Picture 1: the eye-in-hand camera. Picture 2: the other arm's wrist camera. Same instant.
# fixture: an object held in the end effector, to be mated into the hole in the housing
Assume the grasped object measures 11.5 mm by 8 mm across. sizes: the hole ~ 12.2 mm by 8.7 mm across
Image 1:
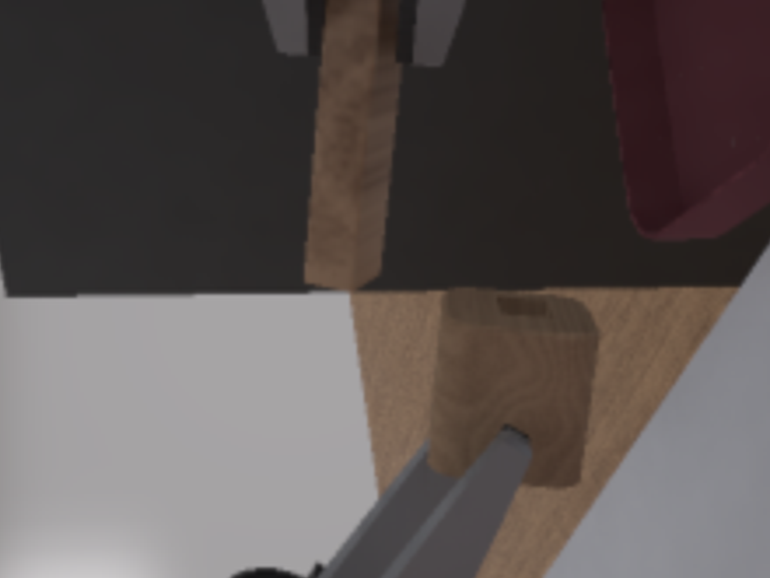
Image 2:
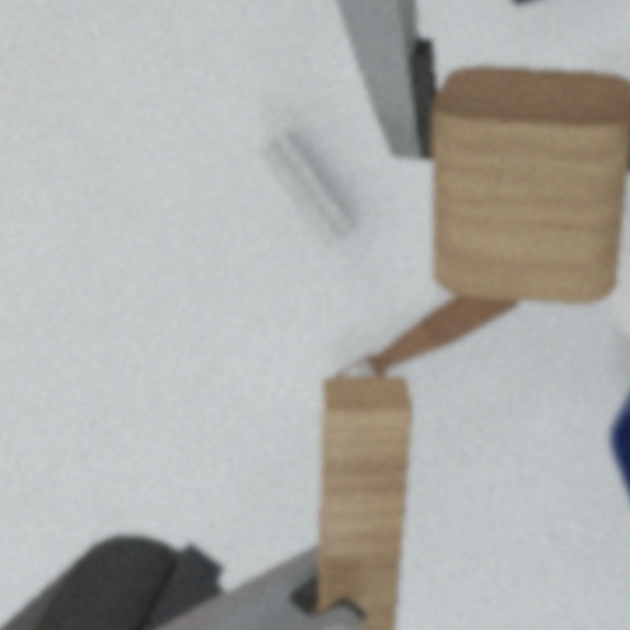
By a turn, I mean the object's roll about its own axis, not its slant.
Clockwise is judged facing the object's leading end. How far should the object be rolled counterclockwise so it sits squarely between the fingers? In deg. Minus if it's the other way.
-18.6
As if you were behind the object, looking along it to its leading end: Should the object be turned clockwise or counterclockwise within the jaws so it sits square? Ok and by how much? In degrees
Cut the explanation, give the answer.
Counterclockwise, 18.6 degrees
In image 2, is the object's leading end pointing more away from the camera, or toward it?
Toward
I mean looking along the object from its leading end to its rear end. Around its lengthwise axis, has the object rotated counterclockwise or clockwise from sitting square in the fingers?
Counterclockwise
